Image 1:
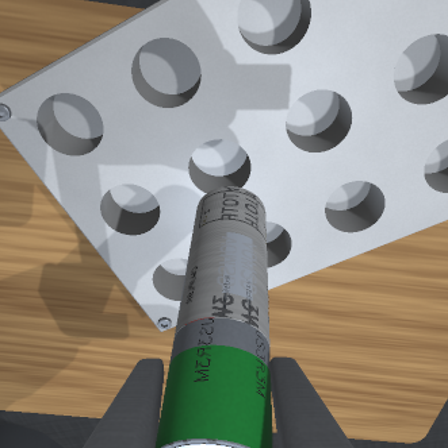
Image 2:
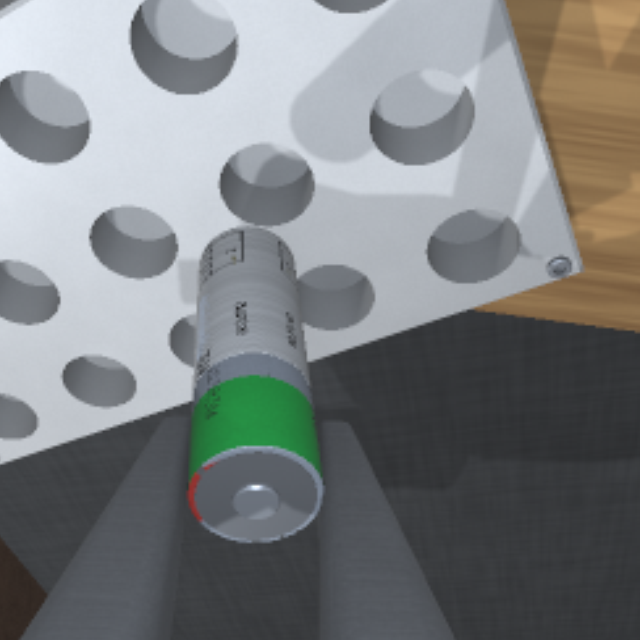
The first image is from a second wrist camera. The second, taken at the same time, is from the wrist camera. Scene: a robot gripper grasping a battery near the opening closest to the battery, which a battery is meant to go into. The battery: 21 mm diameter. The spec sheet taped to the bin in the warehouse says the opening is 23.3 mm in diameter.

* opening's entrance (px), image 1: (219, 168)
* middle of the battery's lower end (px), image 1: (231, 213)
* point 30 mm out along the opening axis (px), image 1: (221, 209)
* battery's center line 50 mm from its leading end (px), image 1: (220, 363)
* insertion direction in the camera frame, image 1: [0.00, -0.46, 0.89]
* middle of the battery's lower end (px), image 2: (246, 269)
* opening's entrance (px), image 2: (266, 186)
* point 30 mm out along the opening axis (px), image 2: (261, 263)
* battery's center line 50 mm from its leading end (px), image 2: (252, 415)
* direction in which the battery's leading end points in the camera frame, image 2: [-0.01, -0.64, 0.77]
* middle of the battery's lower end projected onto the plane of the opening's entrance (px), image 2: (254, 186)
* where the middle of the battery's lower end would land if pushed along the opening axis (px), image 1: (227, 168)
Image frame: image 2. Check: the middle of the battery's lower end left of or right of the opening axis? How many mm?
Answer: left, 3.0 mm
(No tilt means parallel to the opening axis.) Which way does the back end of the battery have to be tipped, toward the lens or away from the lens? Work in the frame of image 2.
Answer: Away from the lens
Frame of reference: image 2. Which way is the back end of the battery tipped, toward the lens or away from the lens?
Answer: Toward the lens
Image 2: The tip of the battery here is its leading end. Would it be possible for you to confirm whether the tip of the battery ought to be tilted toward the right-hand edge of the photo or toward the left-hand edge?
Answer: It ought to be tilted toward the right-hand edge.
